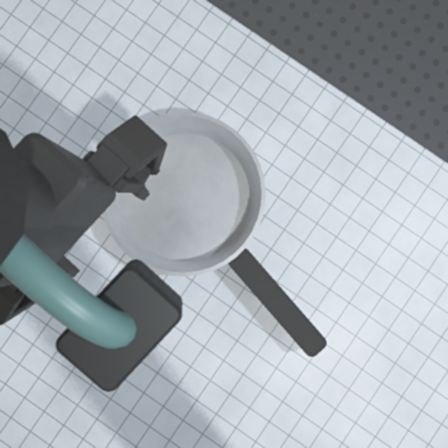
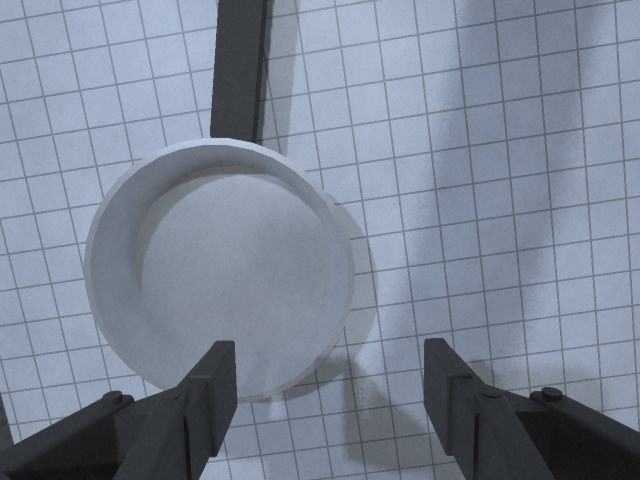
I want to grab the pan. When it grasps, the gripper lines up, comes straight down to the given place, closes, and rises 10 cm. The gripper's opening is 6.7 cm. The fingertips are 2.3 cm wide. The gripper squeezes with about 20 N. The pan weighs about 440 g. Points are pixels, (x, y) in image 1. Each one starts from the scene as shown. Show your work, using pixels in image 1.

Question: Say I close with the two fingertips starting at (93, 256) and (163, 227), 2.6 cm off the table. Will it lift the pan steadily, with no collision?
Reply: Way in: clear.
The fingers overlap it by 0.9 cm from their tips.
Width at the pads: 1.3 cm
Once gripped, the pads press on it about 10° from head-on.
Weight: about 440 g
Center of mass: (191, 203), 7.0 cm horizontally from the middle of where it's gripped
That's more twist than the pads can resist.
Answer: No

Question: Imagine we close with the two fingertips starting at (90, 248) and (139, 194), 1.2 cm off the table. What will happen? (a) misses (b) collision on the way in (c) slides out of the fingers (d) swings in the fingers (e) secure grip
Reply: Way in: clear.
The fingers overlap it by 2.4 cm from their tips.
Width at the pads: 2.4 cm
Once gripped, the pads press on it about 10° from head-on.
Weight: about 440 g
Center of mass: (191, 203), 7.1 cm horizontally from the middle of where it's gripped
That's more twist than the pads can resist.
Answer: d
